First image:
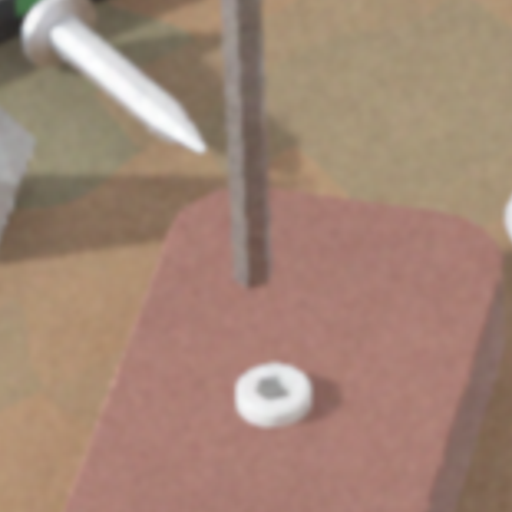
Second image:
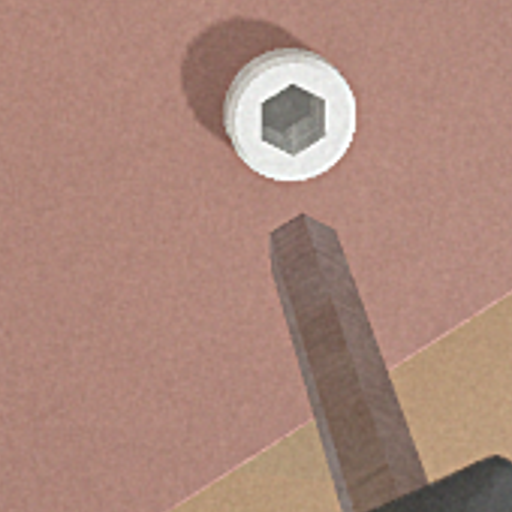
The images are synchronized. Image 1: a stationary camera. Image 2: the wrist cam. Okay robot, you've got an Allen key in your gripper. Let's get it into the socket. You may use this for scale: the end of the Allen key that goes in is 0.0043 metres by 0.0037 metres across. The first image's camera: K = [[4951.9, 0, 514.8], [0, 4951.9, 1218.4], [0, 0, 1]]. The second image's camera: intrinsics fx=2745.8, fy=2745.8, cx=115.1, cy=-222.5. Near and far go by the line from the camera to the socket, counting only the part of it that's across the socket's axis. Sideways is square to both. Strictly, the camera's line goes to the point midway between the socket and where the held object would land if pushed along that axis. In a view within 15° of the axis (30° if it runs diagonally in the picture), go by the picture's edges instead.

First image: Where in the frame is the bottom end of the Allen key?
(253, 278)

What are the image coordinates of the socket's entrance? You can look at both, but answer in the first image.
(273, 387)

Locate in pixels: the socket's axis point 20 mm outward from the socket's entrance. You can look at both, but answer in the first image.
(266, 246)

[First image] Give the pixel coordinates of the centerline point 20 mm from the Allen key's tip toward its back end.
(246, 124)

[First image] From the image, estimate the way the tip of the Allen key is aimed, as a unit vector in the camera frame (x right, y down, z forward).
[-0.01, 0.66, 0.75]

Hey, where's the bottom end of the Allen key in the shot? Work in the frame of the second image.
(302, 247)

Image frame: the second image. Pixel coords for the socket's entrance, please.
(293, 120)

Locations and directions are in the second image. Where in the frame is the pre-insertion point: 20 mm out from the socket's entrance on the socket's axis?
(353, 223)

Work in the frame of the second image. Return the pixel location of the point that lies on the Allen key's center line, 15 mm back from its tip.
(336, 351)

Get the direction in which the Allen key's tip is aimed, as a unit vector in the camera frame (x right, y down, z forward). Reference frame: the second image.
[-0.05, -0.19, 0.98]

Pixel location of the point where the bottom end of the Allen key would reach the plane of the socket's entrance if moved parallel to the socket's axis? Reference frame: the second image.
(269, 182)

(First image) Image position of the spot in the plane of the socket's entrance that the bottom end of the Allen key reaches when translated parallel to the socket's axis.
(258, 364)

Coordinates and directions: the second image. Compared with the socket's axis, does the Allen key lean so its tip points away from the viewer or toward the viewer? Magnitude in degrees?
0°
